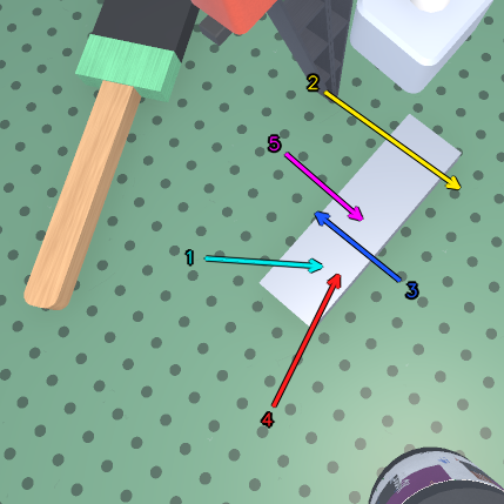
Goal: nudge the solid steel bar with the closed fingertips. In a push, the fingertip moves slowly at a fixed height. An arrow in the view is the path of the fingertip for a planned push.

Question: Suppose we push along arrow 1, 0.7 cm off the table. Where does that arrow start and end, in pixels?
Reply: From (206, 258) to (320, 266)

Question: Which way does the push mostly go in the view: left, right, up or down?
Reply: right

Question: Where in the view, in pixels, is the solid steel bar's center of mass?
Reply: (362, 219)

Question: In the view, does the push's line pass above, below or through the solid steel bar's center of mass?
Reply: Below it

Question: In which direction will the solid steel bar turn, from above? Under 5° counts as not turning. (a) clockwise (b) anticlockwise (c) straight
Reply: b
